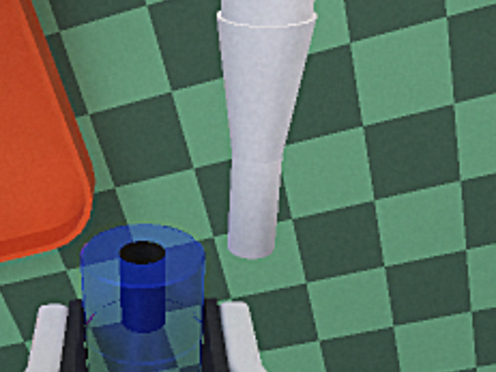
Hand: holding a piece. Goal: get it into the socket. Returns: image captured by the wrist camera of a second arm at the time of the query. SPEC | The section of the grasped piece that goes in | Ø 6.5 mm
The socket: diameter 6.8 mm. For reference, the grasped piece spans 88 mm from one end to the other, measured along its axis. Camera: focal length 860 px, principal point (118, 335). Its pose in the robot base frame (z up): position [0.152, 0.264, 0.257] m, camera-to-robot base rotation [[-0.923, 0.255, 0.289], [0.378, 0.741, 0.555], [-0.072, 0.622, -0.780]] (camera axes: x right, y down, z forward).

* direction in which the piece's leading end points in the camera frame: [0.02, 0.84, 0.55]
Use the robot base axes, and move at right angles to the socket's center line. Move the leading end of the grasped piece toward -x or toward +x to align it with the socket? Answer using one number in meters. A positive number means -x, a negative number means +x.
-0.014
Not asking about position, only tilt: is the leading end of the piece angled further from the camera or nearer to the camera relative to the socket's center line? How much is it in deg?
2° nearer
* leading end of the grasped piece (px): (250, 248)
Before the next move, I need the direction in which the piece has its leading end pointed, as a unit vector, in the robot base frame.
[0.35, 0.93, 0.09]
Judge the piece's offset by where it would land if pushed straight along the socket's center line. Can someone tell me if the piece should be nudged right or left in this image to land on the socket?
It should be nudged left.
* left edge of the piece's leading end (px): (227, 247)
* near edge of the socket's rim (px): (140, 264)
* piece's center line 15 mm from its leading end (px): (257, 144)
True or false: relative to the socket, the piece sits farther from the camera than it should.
False
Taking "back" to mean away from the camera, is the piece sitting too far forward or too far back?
too far forward
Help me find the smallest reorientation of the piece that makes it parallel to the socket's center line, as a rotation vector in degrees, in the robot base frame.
[-2, 1, 0]
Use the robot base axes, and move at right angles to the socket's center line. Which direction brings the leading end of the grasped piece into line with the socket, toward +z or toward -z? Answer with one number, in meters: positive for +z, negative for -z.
-0.003
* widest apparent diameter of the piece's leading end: 47 px
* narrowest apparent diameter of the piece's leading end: 22 px
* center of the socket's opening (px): (142, 252)
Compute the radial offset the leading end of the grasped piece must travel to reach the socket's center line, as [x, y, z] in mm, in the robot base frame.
[14.3, -5.2, -2.8]
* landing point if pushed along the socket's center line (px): (249, 263)
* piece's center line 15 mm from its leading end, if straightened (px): (257, 146)
